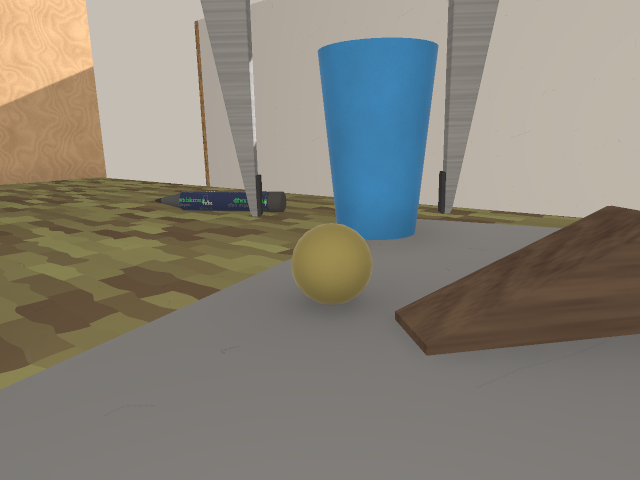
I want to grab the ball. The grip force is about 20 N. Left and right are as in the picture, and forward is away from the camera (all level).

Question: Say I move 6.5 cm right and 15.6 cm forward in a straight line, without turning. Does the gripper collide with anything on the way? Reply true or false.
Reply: true
